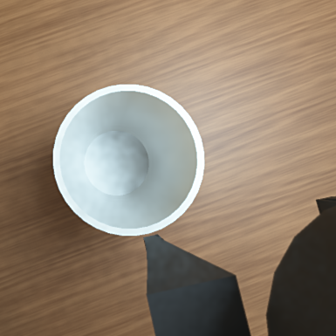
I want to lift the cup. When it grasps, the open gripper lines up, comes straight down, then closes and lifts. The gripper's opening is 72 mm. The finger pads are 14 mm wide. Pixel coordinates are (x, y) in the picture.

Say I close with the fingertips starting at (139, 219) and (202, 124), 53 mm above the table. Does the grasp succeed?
No.
